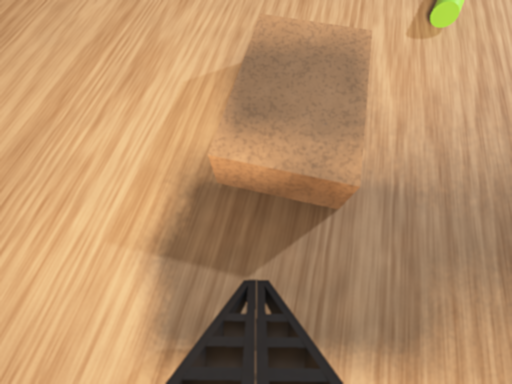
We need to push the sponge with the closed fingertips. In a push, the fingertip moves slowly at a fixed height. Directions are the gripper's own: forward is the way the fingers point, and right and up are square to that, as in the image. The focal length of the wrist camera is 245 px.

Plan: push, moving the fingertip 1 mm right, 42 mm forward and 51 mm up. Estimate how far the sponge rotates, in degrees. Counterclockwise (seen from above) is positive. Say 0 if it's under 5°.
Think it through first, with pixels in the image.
The push goes from [256, 286] to [260, 138].
In the image, it goes mostly up.
The center of mass is at [296, 104]. Projected to the push's height, it's at [298, 98].
The push's line passes left of the center of mass.
Pushing up, left of the center of mass, turns it clockwise.
Answer: -7
